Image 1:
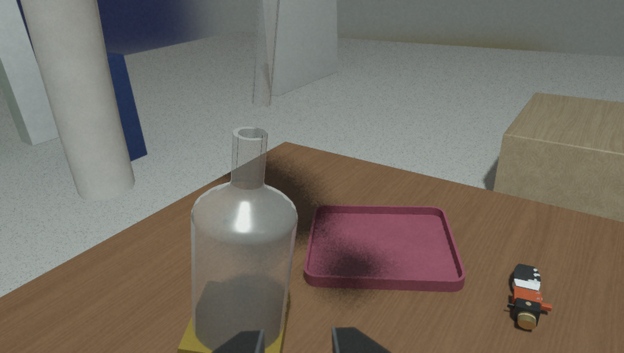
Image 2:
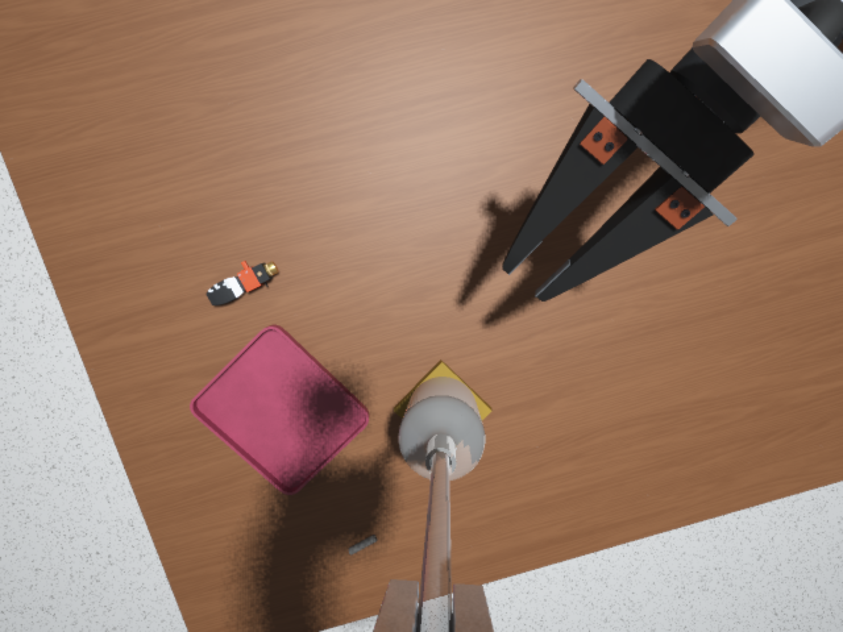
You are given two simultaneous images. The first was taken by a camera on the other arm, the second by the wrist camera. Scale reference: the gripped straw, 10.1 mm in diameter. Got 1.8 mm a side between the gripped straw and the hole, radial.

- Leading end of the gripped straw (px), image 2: (440, 460)
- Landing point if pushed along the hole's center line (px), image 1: (258, 139)
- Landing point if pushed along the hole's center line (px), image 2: (441, 449)
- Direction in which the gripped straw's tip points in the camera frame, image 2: [0.05, -0.02, 1.00]
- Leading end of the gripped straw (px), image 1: (261, 103)
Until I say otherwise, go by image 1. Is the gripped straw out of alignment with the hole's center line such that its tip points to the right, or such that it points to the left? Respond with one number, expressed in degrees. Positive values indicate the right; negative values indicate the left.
0
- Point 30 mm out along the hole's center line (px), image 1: (253, 80)
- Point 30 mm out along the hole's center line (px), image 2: (440, 481)
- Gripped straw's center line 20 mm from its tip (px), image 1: (264, 65)
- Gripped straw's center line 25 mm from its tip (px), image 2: (440, 475)
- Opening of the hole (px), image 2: (440, 462)
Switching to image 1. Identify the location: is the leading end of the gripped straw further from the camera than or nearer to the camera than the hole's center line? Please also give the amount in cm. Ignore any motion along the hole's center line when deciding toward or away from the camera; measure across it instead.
0.73 cm nearer
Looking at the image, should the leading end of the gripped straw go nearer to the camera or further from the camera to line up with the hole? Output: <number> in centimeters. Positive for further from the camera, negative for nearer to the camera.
0.73
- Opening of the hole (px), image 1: (250, 133)
